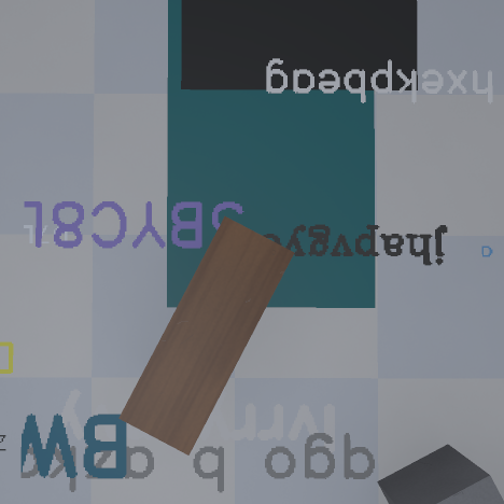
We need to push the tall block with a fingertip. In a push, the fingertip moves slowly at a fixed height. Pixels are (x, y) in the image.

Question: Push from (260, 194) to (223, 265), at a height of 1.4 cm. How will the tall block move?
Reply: It slides along with almost no turn.
